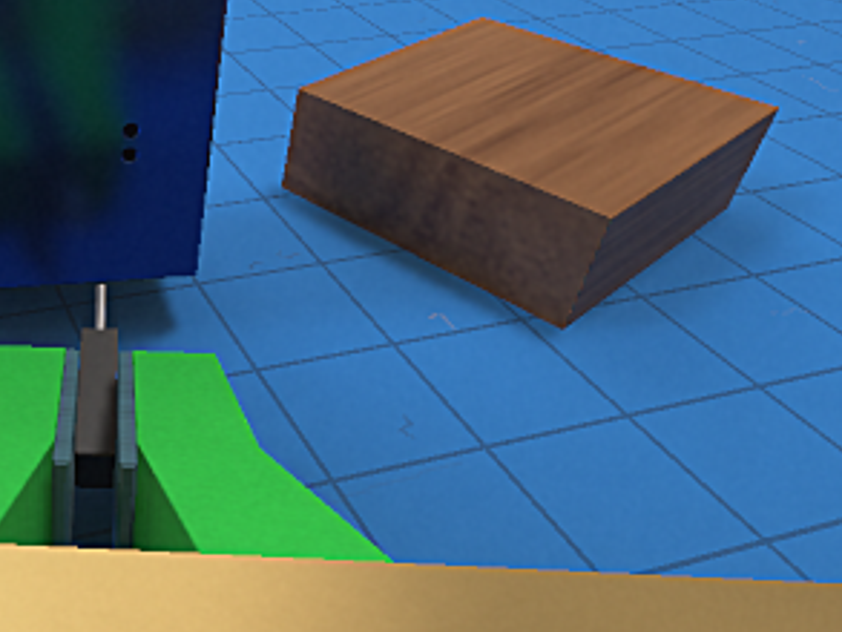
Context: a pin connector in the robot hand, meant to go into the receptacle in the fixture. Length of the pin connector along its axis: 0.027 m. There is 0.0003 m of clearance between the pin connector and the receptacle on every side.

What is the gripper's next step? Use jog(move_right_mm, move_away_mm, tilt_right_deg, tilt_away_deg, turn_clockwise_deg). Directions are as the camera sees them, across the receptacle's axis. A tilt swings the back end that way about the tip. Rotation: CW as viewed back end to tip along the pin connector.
jog(9.6, -15.0, 13, -10, 1)
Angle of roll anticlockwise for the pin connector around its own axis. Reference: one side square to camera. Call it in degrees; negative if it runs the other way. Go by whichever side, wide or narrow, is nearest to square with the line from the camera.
0
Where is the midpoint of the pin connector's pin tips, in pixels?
(101, 296)
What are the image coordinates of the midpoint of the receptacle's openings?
(130, 143)
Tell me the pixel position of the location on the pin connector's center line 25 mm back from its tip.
(95, 458)
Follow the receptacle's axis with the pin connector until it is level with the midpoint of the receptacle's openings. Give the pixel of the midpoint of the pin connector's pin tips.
(90, 254)
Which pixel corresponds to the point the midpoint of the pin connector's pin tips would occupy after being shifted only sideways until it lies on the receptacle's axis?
(144, 181)
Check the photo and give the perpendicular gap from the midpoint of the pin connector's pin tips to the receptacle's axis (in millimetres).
17.8 mm
